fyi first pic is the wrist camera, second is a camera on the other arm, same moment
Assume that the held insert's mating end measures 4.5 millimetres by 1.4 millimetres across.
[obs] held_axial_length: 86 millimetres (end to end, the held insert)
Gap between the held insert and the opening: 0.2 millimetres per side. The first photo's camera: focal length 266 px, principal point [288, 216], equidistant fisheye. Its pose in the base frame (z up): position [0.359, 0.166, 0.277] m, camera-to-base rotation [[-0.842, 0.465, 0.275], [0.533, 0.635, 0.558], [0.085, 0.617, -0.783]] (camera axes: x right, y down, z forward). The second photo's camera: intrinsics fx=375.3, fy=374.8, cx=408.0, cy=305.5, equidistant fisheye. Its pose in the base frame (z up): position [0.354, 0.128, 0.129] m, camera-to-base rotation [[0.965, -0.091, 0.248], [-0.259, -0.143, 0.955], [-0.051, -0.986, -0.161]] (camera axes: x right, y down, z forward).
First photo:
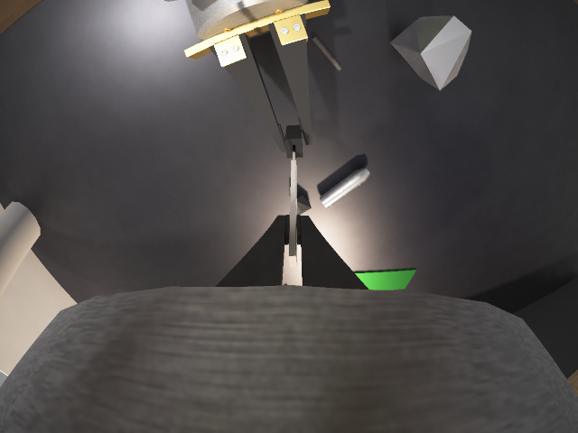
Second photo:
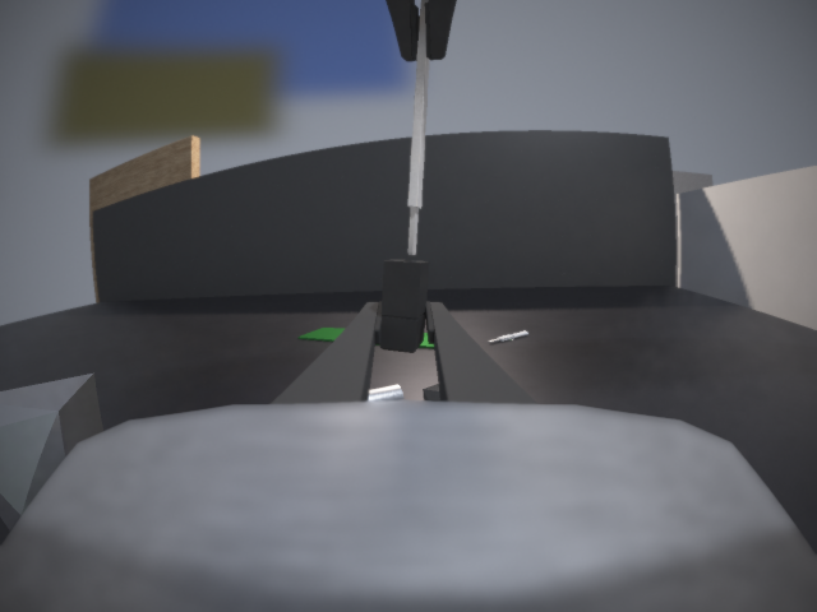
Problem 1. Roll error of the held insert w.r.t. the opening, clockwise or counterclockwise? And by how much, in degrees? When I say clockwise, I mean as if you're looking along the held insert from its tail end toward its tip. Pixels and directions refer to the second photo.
Can't tell exactly from this view: probably between 31 degrees clockwise and 5 degrees counterclockwise. A closer look or another angle would help.

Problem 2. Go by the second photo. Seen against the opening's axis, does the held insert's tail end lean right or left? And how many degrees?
0 degrees

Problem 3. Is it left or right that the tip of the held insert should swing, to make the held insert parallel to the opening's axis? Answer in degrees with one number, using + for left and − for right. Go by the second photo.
0

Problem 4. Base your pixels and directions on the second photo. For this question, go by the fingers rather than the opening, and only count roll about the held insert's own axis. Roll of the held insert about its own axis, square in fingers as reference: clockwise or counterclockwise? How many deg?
Unclear from this view: probably between 9 degrees clockwise and 28 degrees counterclockwise. I'd look again from closer, or from another side.

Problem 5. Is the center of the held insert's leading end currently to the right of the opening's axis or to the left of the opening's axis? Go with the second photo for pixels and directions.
right

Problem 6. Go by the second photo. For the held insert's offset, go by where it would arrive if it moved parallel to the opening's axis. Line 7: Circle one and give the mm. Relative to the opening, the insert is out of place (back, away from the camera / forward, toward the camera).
Back, away from the camera, 3.3 mm

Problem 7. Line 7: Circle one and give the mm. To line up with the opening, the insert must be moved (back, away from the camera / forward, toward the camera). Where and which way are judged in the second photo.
Forward, toward the camera, 3.3 mm

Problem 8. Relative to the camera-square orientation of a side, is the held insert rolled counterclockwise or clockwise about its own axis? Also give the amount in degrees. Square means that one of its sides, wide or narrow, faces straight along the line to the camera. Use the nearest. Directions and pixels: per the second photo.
Hard to tell from this view: probably between 31 degrees clockwise and 8 degrees counterclockwise. A closer look or another angle would help.
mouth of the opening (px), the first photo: [294, 148]
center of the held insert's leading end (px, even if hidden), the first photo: [294, 154]
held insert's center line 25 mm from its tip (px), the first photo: [293, 175]
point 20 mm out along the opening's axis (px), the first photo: [294, 163]
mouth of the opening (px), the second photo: [407, 260]
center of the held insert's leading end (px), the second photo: [411, 254]
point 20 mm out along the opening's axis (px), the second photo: [412, 191]
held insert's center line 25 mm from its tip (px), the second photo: [416, 171]
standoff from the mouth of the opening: 1.8 mm
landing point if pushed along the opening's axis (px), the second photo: [411, 260]
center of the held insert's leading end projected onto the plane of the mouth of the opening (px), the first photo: [294, 153]
